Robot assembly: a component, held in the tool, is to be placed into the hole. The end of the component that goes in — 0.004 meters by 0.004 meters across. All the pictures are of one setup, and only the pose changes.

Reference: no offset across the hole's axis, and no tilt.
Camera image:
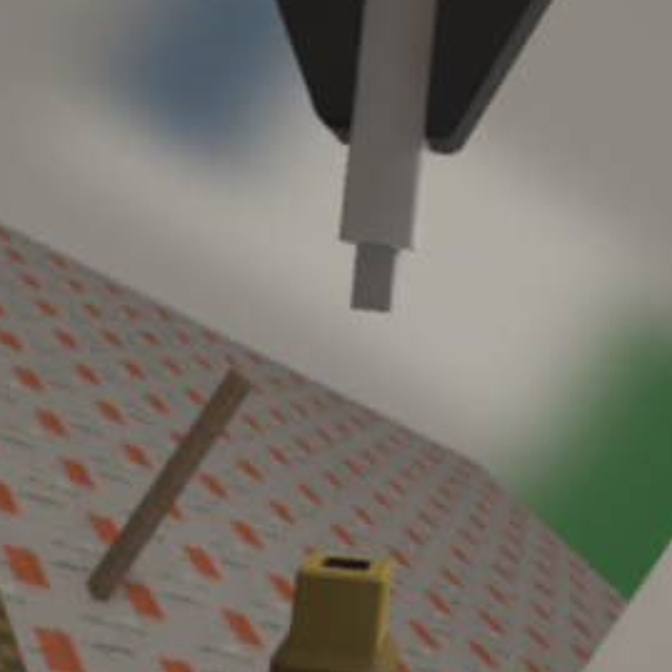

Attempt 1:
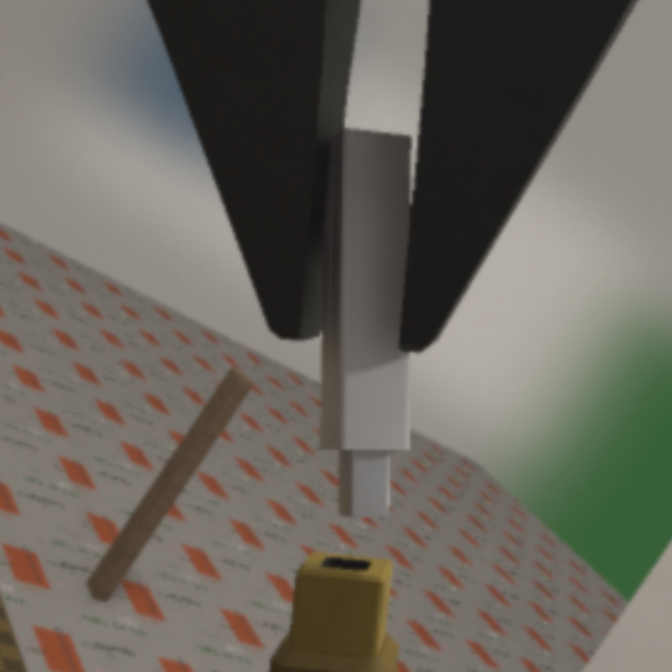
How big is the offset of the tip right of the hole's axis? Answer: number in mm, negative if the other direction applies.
1.1

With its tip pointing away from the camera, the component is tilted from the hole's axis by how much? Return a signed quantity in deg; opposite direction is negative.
-7
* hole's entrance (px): (346, 563)
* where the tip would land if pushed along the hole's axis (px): (358, 564)

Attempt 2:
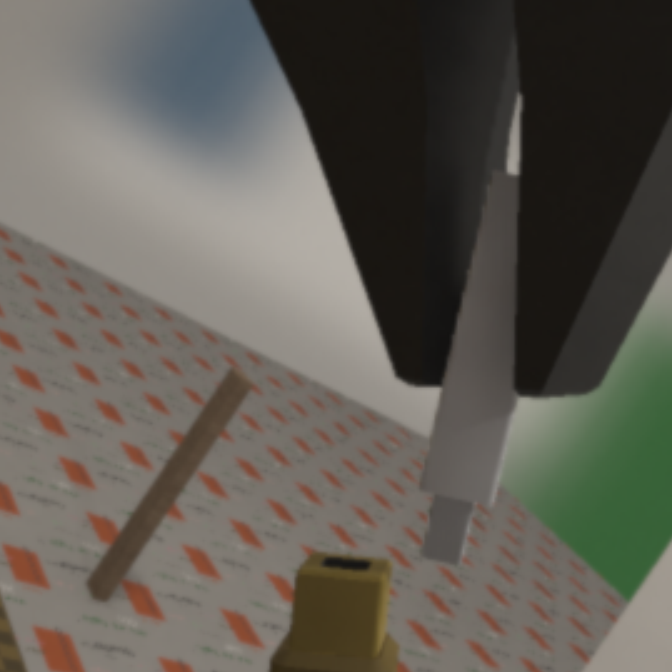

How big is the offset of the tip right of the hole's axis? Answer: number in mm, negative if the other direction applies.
8.9

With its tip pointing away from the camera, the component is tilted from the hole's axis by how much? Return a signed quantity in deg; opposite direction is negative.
1
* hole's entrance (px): (346, 563)
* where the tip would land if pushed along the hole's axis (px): (438, 573)

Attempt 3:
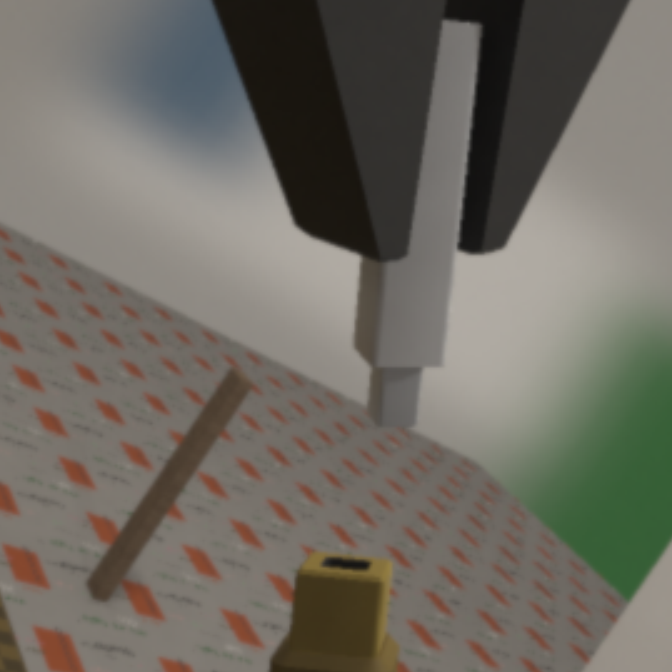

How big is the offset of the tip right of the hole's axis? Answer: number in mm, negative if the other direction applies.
2.8

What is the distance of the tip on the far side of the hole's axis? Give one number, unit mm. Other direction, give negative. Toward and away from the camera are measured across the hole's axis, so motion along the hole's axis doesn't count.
-2.0

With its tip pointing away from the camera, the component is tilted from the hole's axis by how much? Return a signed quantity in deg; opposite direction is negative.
15
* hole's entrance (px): (346, 563)
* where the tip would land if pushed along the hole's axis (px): (375, 571)

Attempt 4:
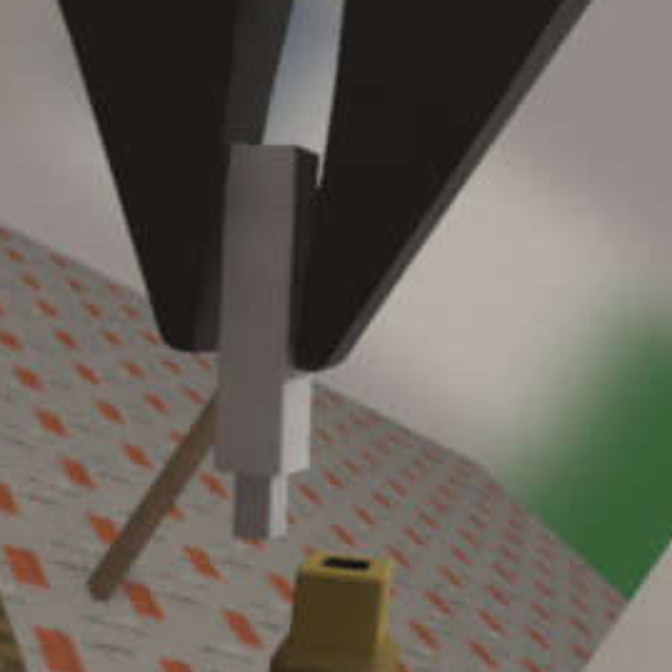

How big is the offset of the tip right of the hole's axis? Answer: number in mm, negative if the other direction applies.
-8.5

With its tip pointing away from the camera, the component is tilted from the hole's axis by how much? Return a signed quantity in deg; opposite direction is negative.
-1
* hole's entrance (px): (346, 563)
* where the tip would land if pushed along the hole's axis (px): (257, 554)

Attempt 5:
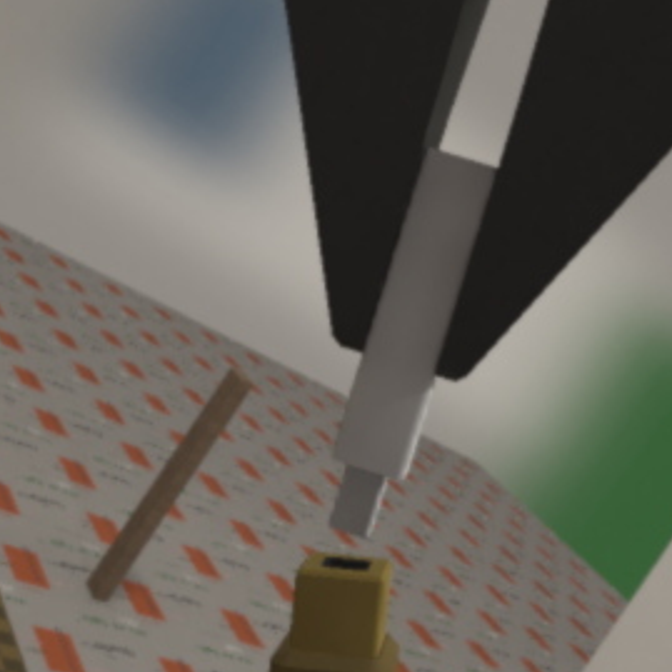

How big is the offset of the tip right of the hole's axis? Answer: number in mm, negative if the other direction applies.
0.0

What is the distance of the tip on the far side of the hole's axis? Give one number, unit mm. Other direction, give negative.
-0.1

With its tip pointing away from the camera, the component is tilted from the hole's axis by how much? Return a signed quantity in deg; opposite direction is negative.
0
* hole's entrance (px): (346, 563)
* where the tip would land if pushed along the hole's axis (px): (346, 563)

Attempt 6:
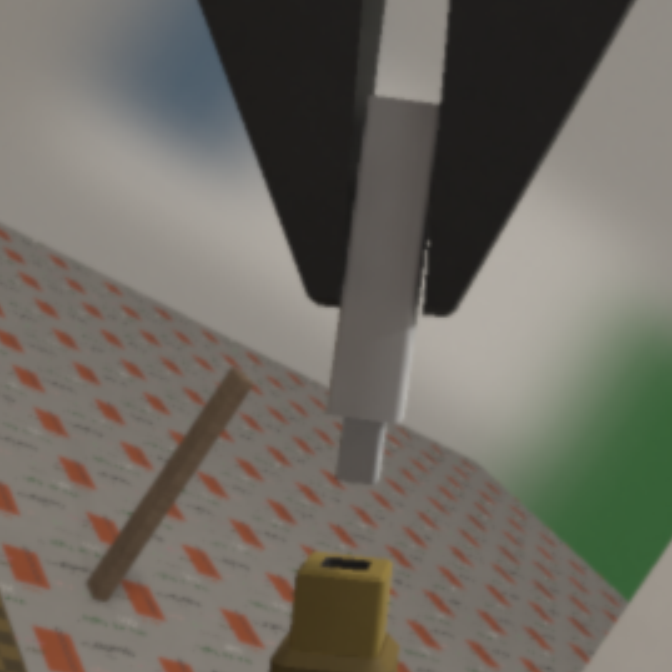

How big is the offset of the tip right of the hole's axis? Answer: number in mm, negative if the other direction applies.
0.2

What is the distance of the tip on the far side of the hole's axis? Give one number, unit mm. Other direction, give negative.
2.3

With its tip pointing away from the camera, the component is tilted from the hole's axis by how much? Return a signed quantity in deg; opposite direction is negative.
1
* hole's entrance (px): (346, 563)
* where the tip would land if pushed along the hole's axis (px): (349, 558)

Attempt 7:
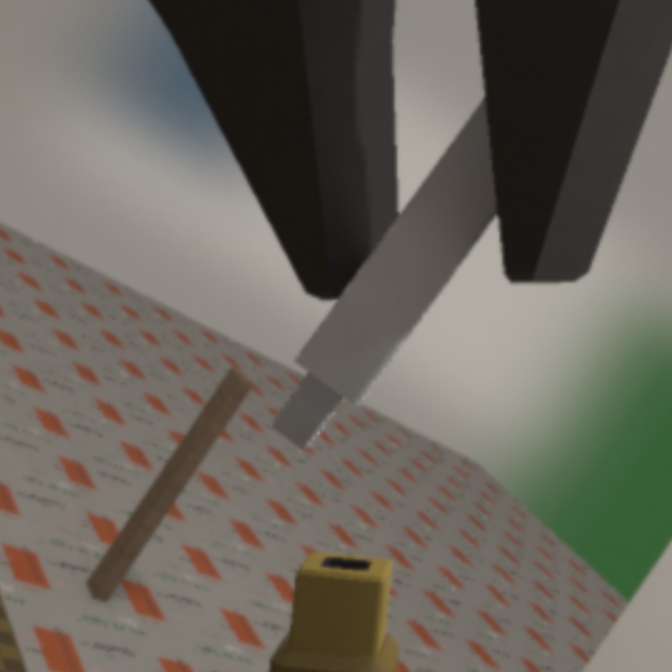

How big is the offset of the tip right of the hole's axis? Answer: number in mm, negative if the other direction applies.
-6.5

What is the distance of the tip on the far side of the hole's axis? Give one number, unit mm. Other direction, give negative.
-1.9

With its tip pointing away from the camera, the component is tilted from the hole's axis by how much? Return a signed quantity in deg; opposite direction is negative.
5

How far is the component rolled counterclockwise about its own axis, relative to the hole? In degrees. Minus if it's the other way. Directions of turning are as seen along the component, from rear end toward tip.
2

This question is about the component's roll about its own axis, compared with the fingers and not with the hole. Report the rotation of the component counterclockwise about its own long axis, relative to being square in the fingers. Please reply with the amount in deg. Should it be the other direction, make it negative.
33
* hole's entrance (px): (346, 563)
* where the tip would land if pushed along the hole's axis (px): (276, 563)
